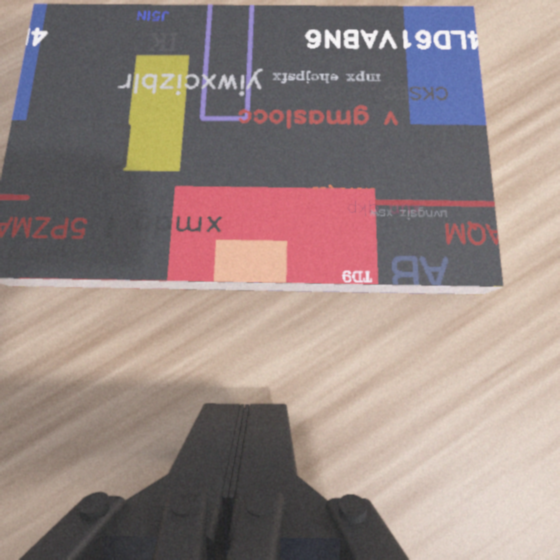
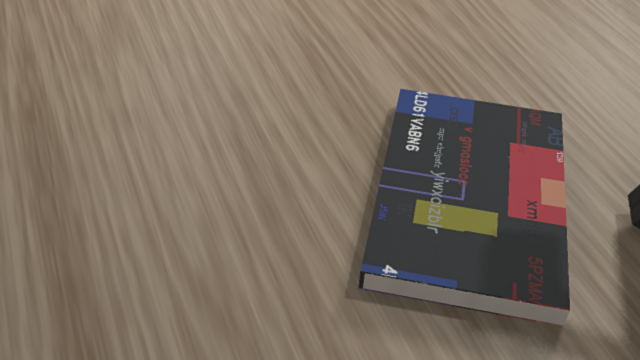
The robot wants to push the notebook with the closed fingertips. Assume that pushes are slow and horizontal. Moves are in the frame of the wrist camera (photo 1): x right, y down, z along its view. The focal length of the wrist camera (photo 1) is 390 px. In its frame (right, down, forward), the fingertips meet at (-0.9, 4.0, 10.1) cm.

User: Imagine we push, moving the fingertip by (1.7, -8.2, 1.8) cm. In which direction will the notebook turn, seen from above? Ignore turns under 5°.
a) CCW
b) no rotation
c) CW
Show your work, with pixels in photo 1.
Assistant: The push goes from (245, 435) to (308, 144).
In photo 1, it goes mostly up.
The center of mass is at (248, 143).
The push's line passes right of the center of mass.
Pushing up, right of the center of mass, turns it counterclockwise.
Answer: a
